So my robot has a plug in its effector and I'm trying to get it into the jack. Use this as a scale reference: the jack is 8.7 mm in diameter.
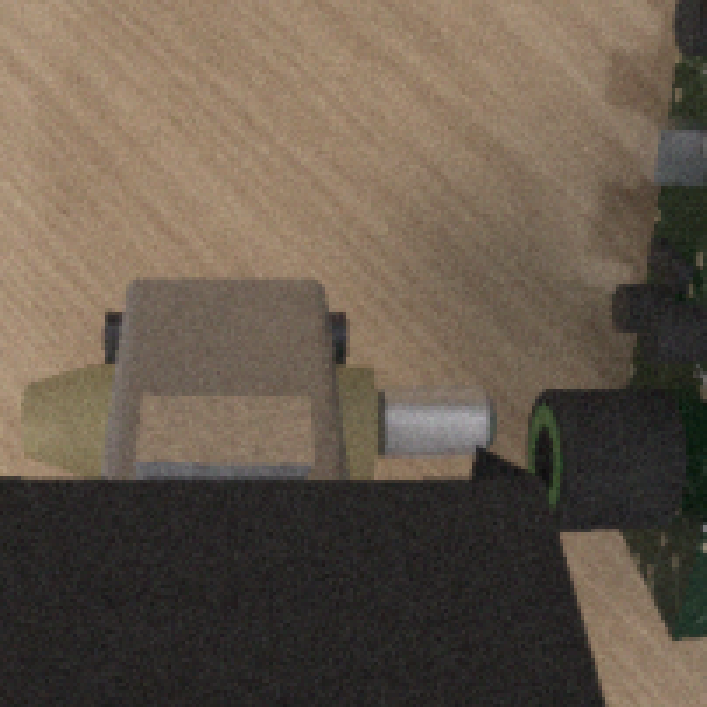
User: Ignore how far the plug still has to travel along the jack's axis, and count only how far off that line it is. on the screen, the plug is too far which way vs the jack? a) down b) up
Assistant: b
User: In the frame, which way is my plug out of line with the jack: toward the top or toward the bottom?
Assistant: top
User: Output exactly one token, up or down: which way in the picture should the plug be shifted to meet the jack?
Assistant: down
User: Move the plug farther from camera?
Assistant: Yes
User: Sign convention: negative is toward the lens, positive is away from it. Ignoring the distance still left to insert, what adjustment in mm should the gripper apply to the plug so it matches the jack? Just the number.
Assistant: 3.7
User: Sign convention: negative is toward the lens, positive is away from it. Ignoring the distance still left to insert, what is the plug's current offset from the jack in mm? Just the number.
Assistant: -3.7
